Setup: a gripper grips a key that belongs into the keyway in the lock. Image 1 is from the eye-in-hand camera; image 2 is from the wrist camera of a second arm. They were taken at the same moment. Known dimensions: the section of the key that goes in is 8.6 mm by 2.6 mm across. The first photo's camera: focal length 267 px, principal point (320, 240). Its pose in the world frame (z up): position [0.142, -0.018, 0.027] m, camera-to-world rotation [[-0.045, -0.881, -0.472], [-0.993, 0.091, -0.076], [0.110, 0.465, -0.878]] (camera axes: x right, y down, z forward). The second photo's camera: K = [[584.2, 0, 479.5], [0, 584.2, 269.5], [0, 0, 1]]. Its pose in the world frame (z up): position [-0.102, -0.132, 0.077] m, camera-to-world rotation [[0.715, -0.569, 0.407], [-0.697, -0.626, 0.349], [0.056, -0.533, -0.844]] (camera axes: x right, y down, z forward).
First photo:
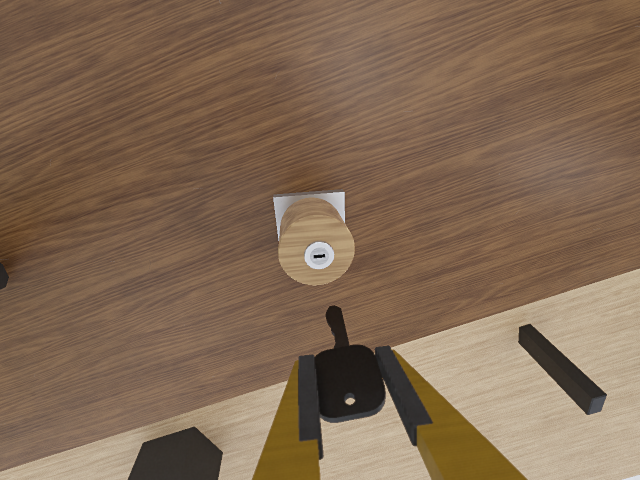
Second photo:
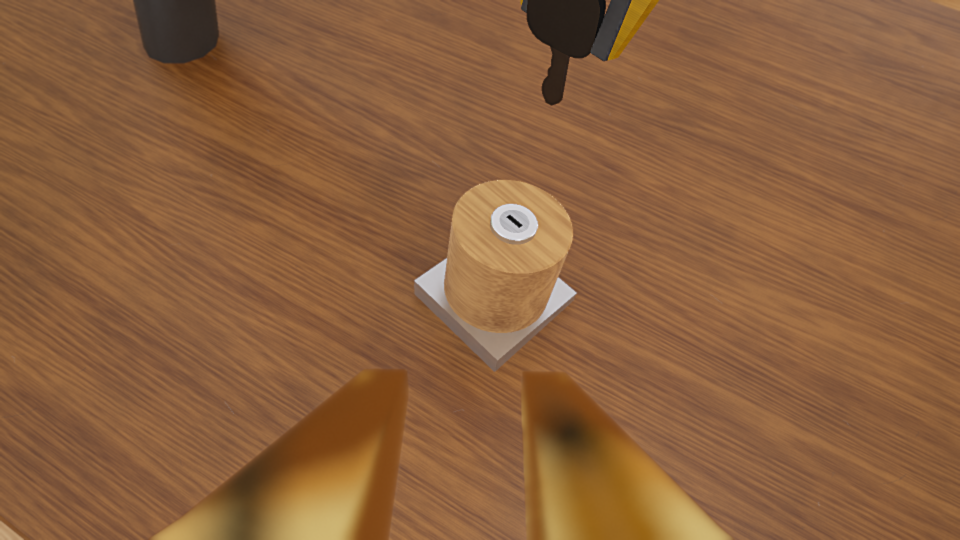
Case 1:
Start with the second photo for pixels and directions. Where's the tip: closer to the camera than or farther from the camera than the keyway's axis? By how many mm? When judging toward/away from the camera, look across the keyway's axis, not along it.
farther, 3.0 mm
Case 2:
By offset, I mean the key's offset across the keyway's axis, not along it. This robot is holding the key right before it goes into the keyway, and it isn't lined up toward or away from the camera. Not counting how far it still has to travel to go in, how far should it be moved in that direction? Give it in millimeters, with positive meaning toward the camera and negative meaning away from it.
+3.0 mm
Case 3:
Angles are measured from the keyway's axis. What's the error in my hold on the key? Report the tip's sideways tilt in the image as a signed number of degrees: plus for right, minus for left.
5°
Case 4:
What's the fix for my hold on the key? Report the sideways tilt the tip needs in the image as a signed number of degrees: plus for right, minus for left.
-5°
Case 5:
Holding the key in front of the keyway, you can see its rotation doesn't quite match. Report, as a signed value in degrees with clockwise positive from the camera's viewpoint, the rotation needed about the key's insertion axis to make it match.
+7 degrees
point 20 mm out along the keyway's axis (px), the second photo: (522, 192)
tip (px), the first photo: (332, 307)
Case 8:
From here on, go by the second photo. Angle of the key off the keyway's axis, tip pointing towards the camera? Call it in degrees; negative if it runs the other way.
-6
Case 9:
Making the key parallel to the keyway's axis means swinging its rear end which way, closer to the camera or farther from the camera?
farther
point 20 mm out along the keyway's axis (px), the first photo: (322, 268)
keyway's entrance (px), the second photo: (514, 221)
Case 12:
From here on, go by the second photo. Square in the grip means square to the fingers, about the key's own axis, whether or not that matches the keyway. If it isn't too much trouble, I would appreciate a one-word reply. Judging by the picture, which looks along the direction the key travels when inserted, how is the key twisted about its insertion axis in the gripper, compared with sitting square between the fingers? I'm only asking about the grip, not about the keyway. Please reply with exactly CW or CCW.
CCW
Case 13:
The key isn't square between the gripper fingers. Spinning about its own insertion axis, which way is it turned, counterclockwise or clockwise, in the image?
counterclockwise
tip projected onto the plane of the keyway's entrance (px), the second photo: (519, 217)
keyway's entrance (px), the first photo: (319, 256)
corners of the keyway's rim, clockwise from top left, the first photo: (313, 255), (325, 254), (325, 257), (313, 258)
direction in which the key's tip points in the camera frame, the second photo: [-0.01, 0.52, 0.86]
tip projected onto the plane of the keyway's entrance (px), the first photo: (318, 252)
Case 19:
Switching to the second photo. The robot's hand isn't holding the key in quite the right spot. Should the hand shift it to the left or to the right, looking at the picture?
It should shift it to the left.
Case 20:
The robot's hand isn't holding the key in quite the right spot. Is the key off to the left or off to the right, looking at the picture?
It's off to the right.
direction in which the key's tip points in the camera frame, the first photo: [-0.10, -0.50, 0.86]
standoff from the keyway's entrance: 67.9 mm
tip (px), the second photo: (550, 102)
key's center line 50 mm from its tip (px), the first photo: (351, 408)
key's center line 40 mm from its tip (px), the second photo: (564, 9)
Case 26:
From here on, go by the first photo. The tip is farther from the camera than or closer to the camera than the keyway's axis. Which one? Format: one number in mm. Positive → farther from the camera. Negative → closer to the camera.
-3.4
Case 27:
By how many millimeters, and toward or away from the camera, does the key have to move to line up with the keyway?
3.4 mm away from the camera.
